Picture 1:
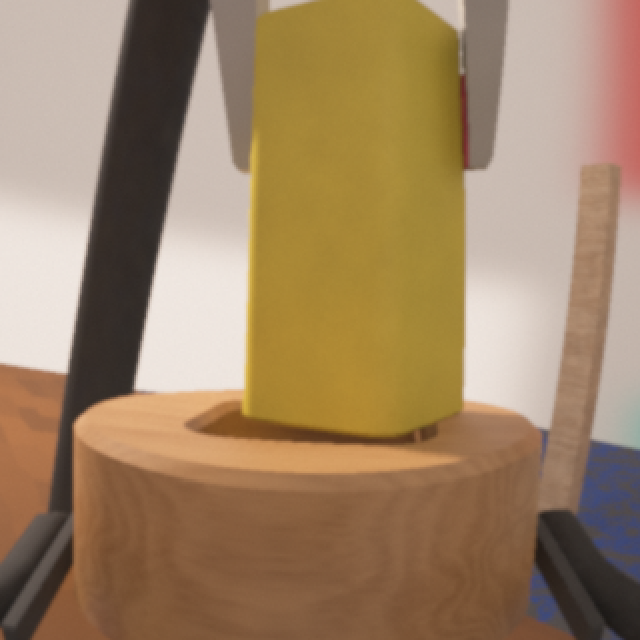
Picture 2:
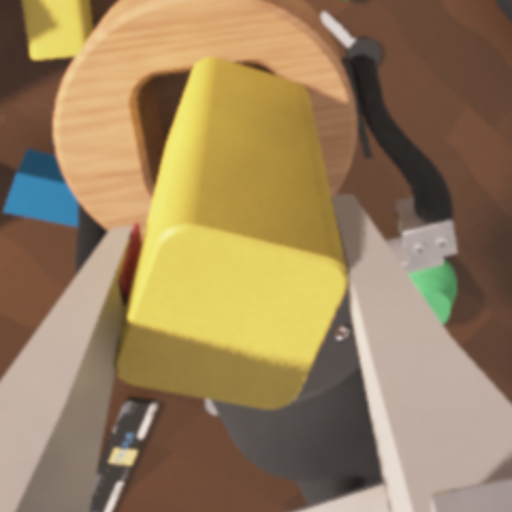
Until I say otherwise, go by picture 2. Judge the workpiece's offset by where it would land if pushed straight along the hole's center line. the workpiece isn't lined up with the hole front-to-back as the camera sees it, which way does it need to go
back, away from the camera
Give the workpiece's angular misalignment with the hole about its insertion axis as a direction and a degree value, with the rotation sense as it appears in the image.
clockwise 26.0 deg
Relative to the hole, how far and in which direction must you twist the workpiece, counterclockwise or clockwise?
Twist it 26.0° counterclockwise.
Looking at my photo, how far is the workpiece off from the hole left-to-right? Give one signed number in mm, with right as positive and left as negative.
+5 mm
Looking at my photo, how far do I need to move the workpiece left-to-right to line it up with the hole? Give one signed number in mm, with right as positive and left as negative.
-5 mm
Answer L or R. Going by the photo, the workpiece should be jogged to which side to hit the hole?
L
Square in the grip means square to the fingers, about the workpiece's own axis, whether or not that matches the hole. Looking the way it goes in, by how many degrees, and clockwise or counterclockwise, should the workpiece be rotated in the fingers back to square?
It should be rotated 26.0° counterclockwise back to square.
